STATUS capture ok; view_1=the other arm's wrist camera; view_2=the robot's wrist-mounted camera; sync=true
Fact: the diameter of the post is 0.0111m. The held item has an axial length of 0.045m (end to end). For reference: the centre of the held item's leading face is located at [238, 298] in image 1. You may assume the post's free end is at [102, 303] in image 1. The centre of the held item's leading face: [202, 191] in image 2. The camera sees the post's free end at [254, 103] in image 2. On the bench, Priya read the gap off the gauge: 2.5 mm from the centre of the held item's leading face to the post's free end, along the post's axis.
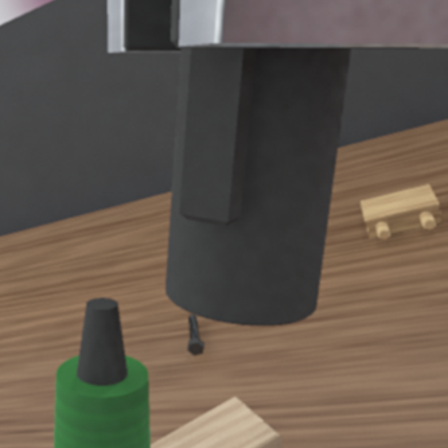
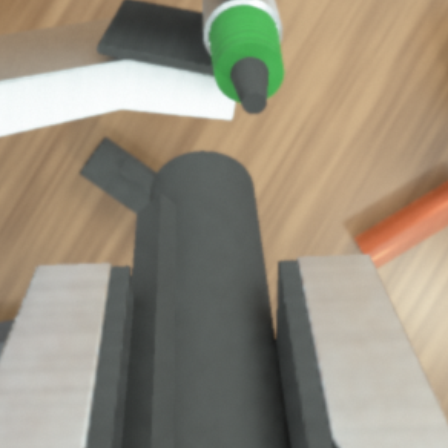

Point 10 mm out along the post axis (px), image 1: [102, 209]
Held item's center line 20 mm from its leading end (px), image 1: [260, 81]
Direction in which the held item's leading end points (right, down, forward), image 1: [-0.04, 0.97, 0.25]
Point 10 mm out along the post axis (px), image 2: [261, 148]
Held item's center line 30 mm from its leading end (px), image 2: [211, 402]
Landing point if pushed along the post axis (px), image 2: [202, 179]
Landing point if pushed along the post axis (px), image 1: [237, 322]
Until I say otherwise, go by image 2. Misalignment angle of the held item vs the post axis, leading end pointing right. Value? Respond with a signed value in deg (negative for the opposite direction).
0
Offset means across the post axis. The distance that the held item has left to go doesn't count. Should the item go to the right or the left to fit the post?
It should go to the right.
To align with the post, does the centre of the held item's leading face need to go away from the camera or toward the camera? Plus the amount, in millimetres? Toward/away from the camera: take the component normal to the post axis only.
Toward, 11.4 mm
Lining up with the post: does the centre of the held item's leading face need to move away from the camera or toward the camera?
Toward
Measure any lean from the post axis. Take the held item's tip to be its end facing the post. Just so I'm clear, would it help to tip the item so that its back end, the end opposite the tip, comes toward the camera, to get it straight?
Yes
